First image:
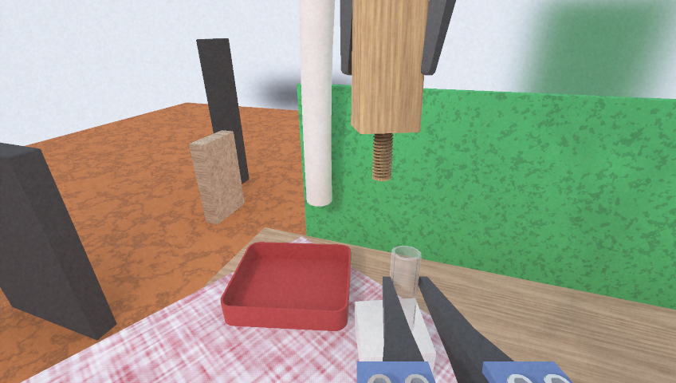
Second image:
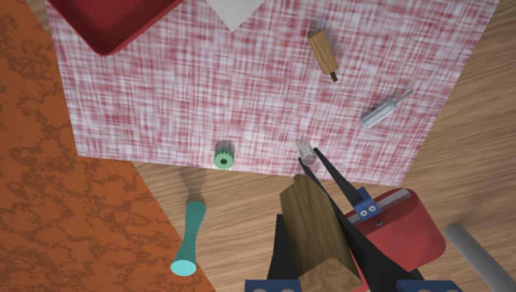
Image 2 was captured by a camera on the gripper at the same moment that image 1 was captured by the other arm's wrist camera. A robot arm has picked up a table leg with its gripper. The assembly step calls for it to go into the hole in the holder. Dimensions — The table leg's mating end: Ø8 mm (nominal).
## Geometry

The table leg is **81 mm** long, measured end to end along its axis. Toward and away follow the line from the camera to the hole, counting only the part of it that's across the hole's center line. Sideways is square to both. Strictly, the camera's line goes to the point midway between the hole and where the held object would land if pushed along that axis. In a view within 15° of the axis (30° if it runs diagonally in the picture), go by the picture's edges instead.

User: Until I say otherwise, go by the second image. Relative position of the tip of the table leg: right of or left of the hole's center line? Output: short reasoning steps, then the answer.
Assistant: Leading end at [298, 178], hole at [309, 159]
Gap along the axis ≈ 29.3 mm
Pushed straight in, it lands at [293, 160]
Its miss has a component of 15.7 px left
Scale that way ≈ 1.26 px/mm
Offset = 15.7 / 1.26 = 12.5 mm
=> Left
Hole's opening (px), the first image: [406, 252]
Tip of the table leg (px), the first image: [381, 178]
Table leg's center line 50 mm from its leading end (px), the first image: [386, 42]
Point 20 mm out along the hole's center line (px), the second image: [314, 171]
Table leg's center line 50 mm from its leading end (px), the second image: [312, 229]
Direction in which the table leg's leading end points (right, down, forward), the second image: [0.00, -0.42, 0.91]
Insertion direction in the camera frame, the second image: [0.00, -0.38, 0.92]
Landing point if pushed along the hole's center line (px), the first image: [377, 243]
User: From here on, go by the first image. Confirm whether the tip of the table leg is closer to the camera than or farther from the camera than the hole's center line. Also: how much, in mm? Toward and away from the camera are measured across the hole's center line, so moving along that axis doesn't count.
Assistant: Farther, 5.2 mm
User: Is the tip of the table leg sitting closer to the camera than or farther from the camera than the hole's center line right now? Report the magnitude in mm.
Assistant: Farther, 5.2 mm
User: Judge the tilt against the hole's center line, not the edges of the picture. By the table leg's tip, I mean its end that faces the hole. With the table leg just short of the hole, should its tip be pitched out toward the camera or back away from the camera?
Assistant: Out toward the camera
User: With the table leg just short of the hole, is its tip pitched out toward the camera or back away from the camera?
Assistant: Back away from the camera
